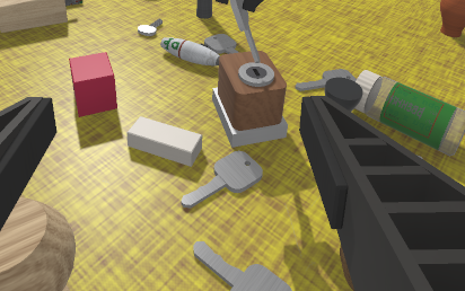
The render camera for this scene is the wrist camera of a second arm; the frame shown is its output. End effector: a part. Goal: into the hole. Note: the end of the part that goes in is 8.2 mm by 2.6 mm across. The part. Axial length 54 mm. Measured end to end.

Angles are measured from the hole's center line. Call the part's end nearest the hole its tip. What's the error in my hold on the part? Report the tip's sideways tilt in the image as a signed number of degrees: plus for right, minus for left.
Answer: 21°

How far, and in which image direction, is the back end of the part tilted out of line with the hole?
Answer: 21° to the left
